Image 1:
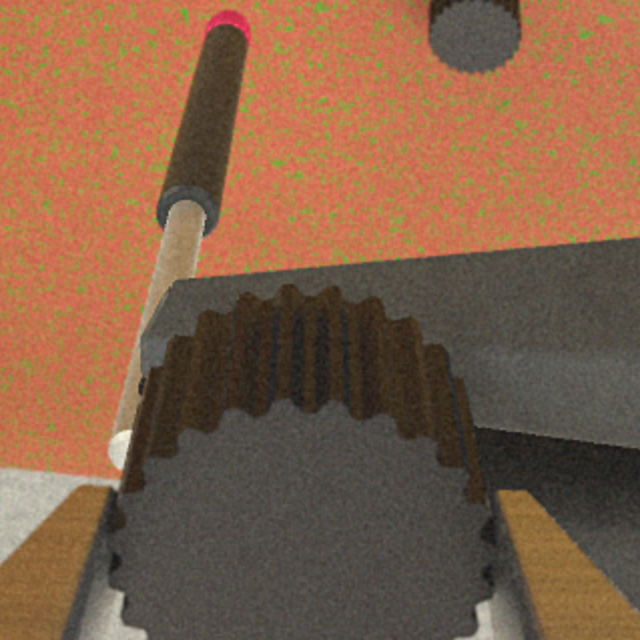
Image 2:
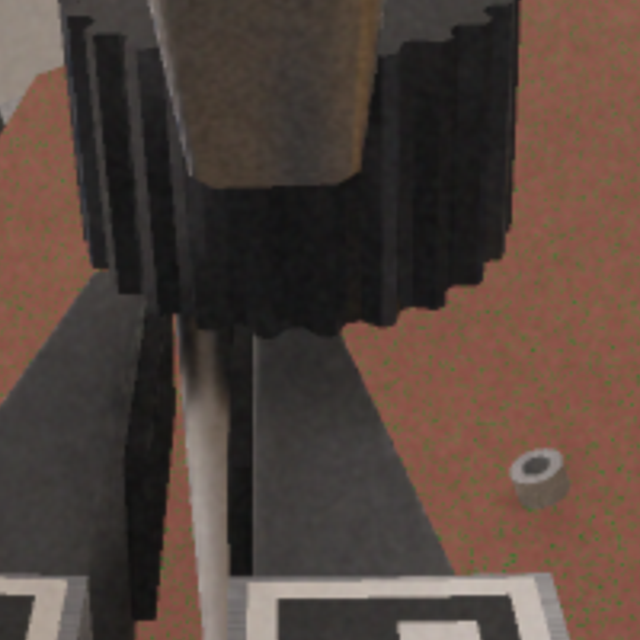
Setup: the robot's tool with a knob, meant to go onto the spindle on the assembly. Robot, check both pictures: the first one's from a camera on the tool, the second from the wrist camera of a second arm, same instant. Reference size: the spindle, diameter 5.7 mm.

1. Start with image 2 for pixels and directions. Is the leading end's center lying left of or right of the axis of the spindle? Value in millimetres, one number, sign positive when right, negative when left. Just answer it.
9
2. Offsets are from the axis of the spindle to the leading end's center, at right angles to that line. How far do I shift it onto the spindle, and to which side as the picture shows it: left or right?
9 mm to the left
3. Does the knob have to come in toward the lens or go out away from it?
out
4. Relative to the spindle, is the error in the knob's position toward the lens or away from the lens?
Toward the lens
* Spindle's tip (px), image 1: (133, 454)
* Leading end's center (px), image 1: (304, 432)
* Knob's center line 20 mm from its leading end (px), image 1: (302, 563)
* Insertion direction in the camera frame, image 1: [0.00, -0.37, 0.93]
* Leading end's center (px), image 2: (296, 219)
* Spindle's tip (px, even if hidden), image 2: (196, 210)
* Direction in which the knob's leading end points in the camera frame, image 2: [0.04, 0.88, 0.47]
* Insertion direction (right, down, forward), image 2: [0.04, 0.88, 0.47]
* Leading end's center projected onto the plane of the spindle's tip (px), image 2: (299, 315)
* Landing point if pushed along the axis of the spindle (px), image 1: (305, 384)
